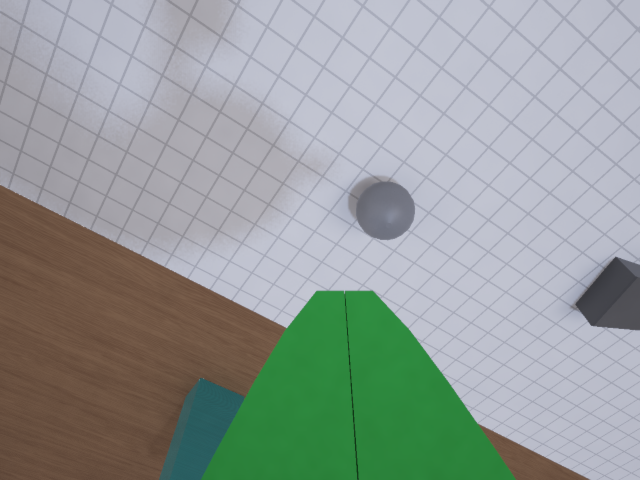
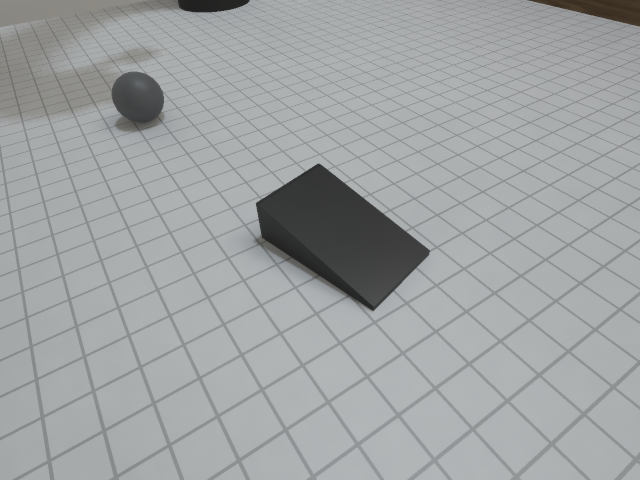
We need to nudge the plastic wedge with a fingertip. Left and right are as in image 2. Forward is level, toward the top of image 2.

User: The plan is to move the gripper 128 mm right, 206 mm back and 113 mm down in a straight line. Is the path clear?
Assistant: Yes.
